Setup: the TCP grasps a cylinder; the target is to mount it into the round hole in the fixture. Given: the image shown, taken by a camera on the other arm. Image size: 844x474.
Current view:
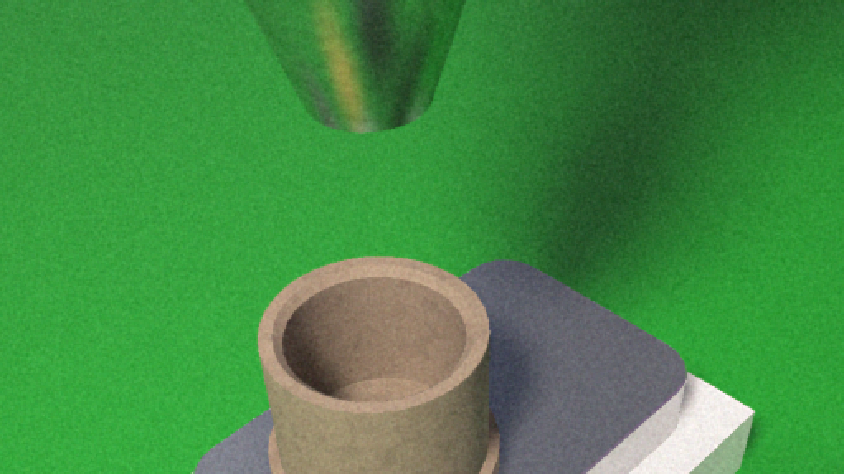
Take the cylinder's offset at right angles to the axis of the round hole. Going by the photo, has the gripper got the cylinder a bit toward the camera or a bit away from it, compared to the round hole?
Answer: A bit toward the camera, 5 mm.
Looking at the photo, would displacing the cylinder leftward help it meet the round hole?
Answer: Yes
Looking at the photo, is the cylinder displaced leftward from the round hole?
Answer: No
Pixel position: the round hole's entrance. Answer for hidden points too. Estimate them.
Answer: [374, 329]
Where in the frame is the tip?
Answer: [368, 98]
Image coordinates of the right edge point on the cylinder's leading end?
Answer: [432, 93]
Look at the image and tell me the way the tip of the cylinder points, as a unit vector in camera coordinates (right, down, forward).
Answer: [0.00, 0.68, 0.73]
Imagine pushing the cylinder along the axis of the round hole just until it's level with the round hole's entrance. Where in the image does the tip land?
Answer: [388, 348]
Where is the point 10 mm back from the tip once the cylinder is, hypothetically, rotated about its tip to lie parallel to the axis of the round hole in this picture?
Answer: [362, 24]
